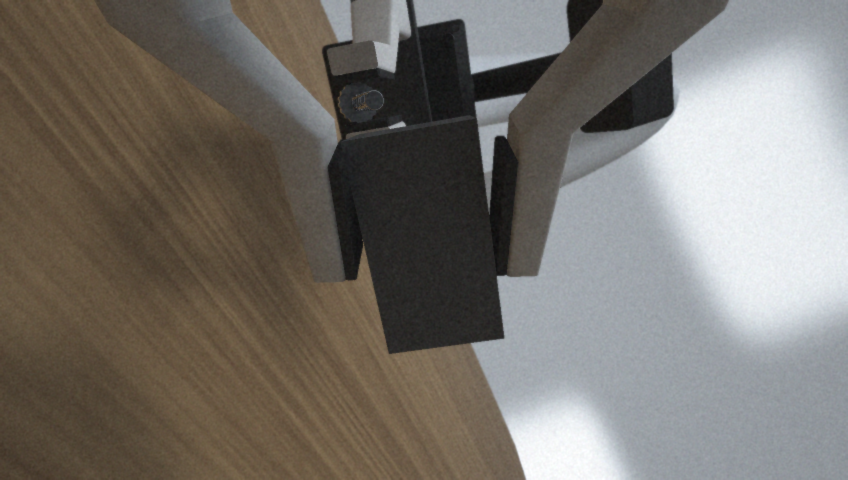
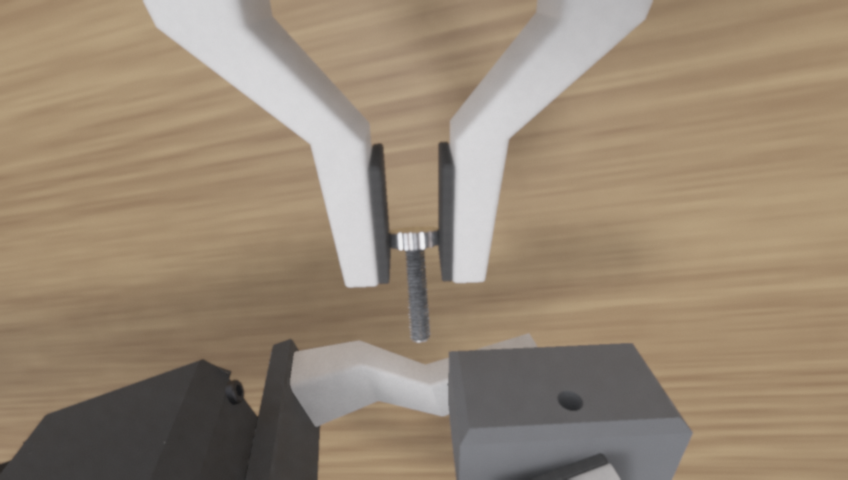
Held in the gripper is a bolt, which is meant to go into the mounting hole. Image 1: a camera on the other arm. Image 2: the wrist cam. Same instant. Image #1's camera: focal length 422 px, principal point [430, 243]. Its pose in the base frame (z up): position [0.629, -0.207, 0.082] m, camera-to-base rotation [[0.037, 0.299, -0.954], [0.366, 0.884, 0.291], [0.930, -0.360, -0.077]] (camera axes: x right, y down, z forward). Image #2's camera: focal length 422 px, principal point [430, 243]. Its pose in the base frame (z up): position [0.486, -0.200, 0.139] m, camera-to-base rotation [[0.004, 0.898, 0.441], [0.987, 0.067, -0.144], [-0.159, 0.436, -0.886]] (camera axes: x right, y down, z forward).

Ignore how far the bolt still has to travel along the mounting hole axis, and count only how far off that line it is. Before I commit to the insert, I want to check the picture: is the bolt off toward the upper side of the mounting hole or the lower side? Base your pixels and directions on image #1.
It's off toward the upper side in the picture.

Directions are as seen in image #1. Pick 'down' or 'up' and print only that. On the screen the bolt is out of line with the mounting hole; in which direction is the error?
up

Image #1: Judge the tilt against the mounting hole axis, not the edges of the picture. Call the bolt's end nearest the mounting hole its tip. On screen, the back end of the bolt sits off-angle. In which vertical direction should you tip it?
Up

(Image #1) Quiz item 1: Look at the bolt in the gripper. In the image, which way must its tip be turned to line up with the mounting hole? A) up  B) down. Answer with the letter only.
B

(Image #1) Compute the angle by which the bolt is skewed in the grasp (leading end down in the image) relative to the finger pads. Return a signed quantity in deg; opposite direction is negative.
+2

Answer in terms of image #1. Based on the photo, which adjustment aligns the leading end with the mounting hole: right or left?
right

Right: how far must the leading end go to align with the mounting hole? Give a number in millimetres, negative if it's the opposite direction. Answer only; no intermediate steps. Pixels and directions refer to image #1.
+16.0
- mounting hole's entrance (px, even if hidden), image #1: [452, 219]
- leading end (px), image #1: [374, 100]
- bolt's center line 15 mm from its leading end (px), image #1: [361, 102]
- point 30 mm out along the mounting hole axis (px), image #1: [448, 190]
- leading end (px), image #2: [420, 338]
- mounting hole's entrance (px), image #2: [570, 400]
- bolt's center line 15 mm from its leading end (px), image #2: [415, 262]
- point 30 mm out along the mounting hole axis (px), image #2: [602, 254]
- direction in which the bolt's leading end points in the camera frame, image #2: [0.06, 0.98, 0.17]
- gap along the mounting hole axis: 5.2 mm
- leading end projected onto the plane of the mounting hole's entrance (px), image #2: [421, 358]
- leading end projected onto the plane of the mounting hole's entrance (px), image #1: [370, 100]

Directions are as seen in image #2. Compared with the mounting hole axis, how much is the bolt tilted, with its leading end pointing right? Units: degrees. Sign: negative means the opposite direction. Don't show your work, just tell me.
+6

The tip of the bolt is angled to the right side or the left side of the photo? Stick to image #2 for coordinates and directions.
It is angled to the right side.
